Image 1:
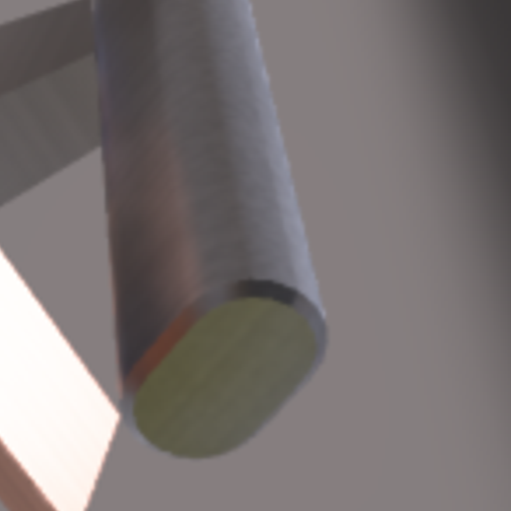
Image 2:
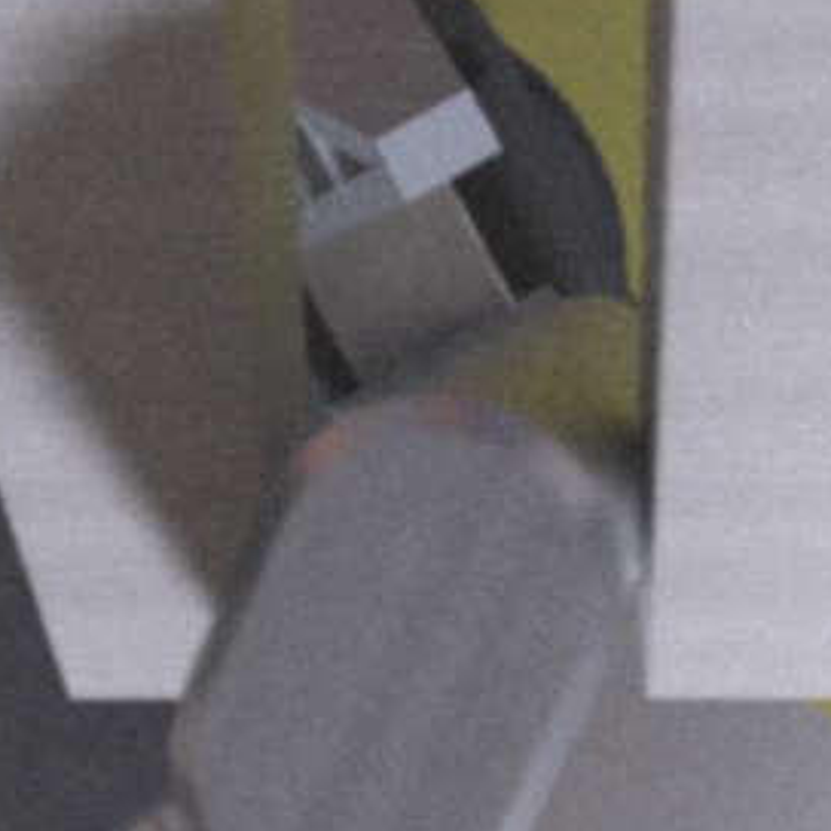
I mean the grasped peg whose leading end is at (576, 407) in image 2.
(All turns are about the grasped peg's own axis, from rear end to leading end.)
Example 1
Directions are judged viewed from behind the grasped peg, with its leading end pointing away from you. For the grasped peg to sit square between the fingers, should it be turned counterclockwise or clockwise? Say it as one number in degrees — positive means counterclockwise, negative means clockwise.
25
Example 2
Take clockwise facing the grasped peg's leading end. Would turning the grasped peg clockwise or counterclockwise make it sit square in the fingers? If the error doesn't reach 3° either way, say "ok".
clockwise
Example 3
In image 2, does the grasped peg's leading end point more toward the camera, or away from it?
away
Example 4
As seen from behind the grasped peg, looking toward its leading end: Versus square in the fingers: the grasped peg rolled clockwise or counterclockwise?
clockwise
